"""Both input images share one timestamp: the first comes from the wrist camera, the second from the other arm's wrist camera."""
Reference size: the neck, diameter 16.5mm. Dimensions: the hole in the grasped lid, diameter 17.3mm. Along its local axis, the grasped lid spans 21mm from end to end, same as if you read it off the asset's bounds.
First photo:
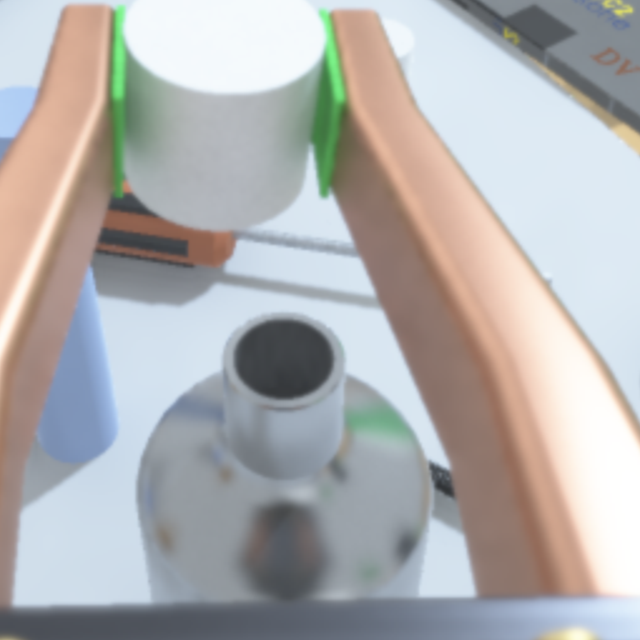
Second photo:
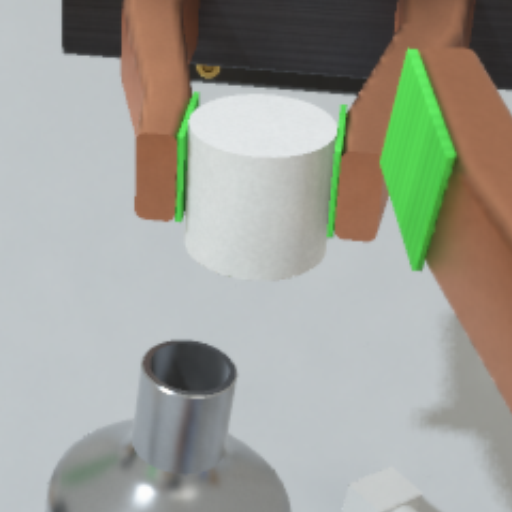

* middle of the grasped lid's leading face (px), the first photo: [215, 167]
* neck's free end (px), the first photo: [283, 357]
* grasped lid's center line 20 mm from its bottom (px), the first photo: [224, 33]
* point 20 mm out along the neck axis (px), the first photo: [283, 256]
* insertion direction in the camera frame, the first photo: [0.03, 0.74, 0.67]
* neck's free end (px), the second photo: [189, 367]
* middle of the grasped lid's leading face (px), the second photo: [255, 245]
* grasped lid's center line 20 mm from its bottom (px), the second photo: [262, 128]
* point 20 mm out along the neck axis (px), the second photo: [204, 267]
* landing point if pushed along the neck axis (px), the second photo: [229, 397]
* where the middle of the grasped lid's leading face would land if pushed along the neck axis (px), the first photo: [223, 323]

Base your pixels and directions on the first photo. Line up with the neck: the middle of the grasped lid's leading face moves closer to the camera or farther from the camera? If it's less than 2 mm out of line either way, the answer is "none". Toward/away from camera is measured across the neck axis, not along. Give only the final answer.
closer

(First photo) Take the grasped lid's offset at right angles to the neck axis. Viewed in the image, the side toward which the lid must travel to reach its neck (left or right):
Right

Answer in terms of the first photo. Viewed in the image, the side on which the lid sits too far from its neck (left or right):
Left

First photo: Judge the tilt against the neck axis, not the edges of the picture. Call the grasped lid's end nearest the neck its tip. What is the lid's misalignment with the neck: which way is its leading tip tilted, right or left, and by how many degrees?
Left, 5 degrees
